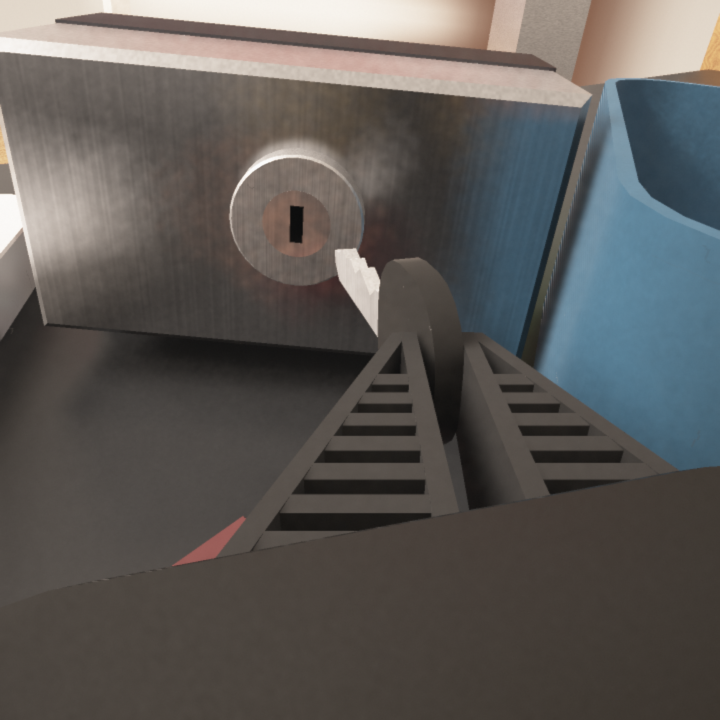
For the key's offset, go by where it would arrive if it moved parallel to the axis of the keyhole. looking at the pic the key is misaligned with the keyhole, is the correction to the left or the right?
to the left
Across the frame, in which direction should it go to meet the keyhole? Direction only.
left
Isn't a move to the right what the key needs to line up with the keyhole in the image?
No
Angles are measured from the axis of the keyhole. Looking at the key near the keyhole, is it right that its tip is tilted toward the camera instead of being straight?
No
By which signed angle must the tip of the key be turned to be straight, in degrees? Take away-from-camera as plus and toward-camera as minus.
-9°
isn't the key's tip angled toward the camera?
no
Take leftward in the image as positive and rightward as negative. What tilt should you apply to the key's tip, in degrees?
-15°
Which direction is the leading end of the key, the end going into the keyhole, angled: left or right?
left
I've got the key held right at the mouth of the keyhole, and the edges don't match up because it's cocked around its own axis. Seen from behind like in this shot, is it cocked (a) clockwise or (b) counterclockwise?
b
